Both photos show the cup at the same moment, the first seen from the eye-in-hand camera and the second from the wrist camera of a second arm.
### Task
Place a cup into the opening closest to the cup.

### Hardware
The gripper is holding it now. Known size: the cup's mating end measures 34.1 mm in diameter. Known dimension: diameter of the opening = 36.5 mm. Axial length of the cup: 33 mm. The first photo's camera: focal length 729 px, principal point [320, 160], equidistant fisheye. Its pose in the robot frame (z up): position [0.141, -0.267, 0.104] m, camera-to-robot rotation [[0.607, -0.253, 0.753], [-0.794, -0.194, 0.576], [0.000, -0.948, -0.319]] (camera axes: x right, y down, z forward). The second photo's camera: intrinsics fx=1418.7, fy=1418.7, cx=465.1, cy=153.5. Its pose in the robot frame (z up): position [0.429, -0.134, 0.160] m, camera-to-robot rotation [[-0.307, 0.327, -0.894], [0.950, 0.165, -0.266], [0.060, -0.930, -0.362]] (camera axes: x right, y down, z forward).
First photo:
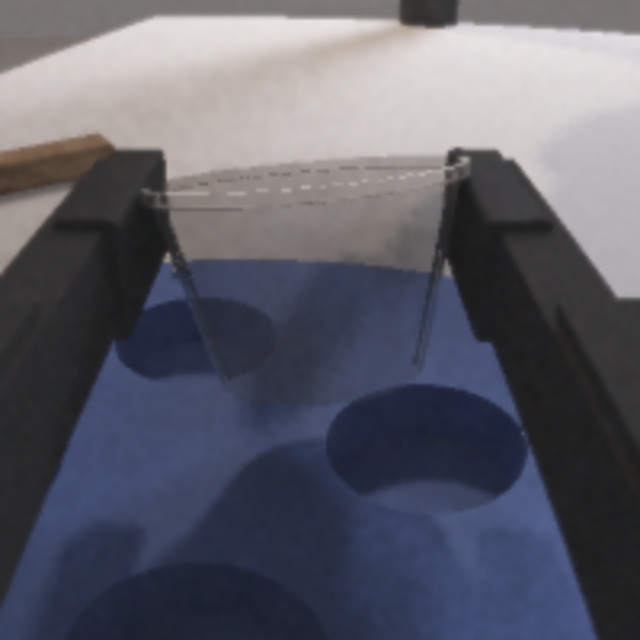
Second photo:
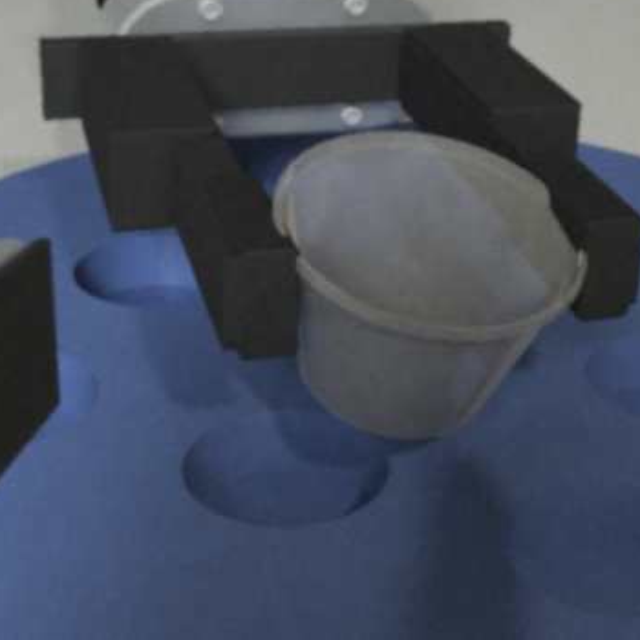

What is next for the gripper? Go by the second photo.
Swing the cup's upper end 9° left and 13° away from the camera, pivoting on its lower end. Move the cup 18.2 mm left and 5.0 mm toward the camera. Then slide it straight in.
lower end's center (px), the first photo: [321, 366]
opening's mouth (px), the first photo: [427, 442]
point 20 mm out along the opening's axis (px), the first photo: [436, 351]
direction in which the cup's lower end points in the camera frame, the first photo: [0.09, 0.99, 0.06]
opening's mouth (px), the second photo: [286, 464]
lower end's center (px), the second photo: [393, 367]
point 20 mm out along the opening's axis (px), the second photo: [288, 365]
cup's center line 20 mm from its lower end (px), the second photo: [417, 281]
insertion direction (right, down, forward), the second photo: [-0.06, 0.93, 0.36]
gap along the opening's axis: 17.2 mm
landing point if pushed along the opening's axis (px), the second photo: [389, 450]
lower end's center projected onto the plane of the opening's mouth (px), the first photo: [321, 444]
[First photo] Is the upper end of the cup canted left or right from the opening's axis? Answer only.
left
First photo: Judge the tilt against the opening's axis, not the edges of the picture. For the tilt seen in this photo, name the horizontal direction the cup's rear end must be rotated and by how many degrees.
Right, 6°
